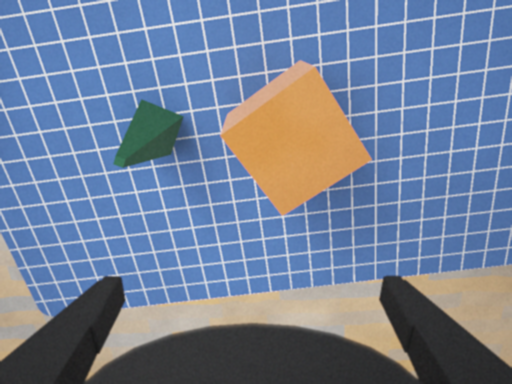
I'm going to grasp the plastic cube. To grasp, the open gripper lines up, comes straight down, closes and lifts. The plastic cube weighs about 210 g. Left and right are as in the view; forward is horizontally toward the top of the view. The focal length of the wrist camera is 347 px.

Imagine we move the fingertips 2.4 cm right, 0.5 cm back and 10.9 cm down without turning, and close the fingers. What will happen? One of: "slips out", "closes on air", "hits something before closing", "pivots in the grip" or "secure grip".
slips out
